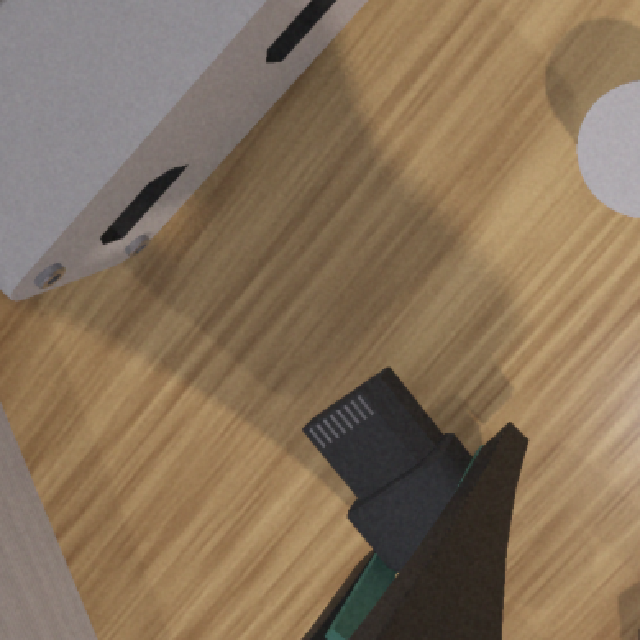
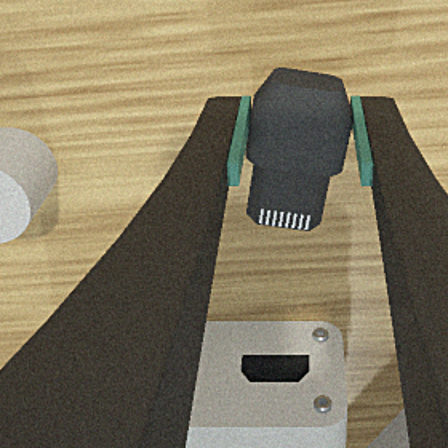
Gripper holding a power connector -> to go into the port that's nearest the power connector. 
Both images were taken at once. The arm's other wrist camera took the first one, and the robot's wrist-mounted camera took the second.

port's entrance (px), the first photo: (140, 206)
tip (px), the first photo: (341, 400)
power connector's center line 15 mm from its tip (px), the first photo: (400, 474)
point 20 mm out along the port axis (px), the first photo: (243, 301)
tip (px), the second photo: (283, 217)
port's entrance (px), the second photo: (275, 368)
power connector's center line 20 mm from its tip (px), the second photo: (298, 134)
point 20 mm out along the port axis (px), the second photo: (273, 301)
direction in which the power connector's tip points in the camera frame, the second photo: [-0.16, 0.89, 0.43]
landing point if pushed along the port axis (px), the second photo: (285, 360)
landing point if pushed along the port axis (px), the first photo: (139, 214)
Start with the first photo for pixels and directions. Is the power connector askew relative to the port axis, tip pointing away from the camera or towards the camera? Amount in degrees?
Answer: 5° towards
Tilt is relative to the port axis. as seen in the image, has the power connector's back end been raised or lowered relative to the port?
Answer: it's been lowered.
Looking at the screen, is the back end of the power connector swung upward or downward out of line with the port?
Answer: downward
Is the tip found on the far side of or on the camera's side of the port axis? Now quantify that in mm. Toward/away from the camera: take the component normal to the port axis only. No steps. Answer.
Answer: 3.2 mm to the far side
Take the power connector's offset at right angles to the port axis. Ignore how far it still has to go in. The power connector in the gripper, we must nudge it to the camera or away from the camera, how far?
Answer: To the camera, 3.2 mm.
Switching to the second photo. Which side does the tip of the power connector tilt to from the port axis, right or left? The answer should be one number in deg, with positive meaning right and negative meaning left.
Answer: -9
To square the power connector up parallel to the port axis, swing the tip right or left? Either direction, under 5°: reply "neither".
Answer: right
